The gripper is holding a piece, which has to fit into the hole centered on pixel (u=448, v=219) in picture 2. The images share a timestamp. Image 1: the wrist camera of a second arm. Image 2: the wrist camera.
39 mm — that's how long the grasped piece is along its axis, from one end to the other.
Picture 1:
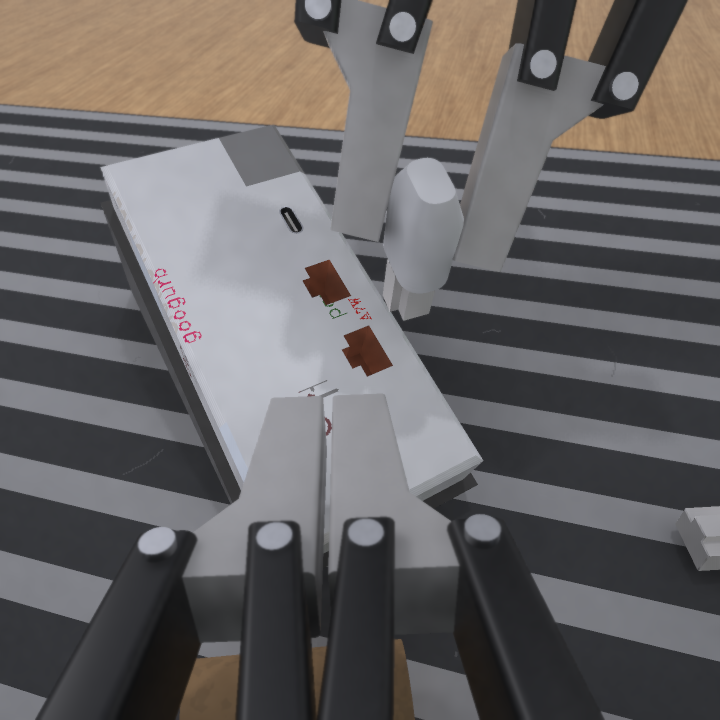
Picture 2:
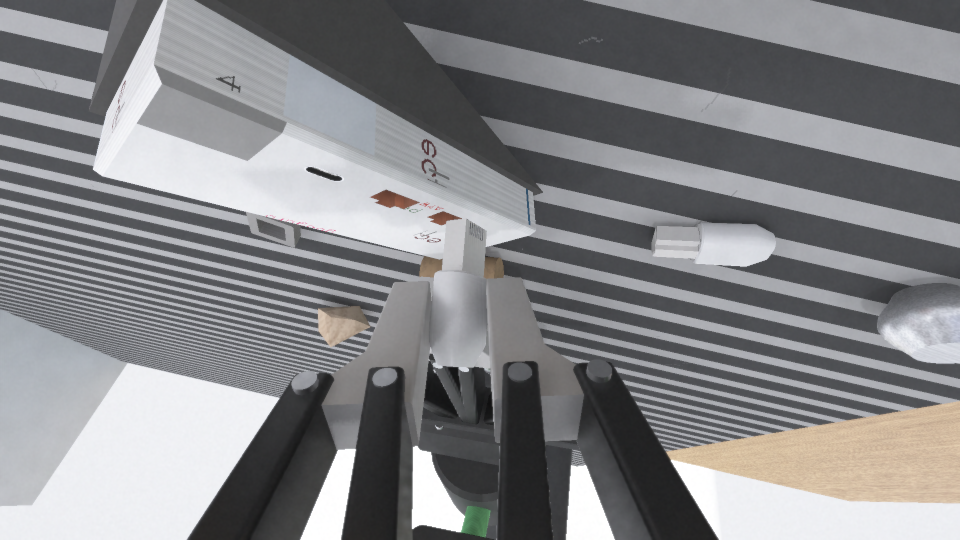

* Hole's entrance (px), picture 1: (368, 350)
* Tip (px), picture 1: (407, 298)
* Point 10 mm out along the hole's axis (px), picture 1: (375, 329)
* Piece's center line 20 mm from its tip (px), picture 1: (417, 246)
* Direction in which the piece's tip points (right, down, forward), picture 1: [-0.04, 0.45, 0.89]
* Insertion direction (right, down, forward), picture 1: [-0.15, 0.45, 0.88]
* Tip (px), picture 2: (467, 225)
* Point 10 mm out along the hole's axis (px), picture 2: (448, 248)
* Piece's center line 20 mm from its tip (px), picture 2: (461, 294)
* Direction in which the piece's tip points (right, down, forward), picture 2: [0.07, -0.97, 0.24]
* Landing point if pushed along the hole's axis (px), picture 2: (466, 202)
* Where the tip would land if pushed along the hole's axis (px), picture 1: (401, 313)
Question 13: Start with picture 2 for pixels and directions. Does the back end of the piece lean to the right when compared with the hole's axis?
No
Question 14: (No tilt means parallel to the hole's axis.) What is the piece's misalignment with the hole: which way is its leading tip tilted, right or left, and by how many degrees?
Right, 6 degrees
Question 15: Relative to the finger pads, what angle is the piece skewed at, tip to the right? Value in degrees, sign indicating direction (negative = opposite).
6
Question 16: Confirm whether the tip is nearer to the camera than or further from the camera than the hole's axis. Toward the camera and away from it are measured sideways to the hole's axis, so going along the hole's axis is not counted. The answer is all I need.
Nearer
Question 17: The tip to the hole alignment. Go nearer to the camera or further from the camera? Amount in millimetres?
13.0 mm further
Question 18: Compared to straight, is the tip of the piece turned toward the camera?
Yes
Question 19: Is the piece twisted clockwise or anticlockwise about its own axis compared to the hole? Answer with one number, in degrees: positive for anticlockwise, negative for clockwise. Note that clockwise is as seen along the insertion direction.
-9
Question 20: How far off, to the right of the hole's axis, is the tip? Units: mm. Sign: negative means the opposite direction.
5.7
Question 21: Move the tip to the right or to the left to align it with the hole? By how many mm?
5.7 mm left
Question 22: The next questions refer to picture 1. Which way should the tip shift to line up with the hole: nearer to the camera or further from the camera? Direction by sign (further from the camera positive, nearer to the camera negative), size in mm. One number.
-13.5
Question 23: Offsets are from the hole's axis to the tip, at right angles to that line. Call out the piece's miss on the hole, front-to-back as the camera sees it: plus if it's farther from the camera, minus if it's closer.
+13.5 mm
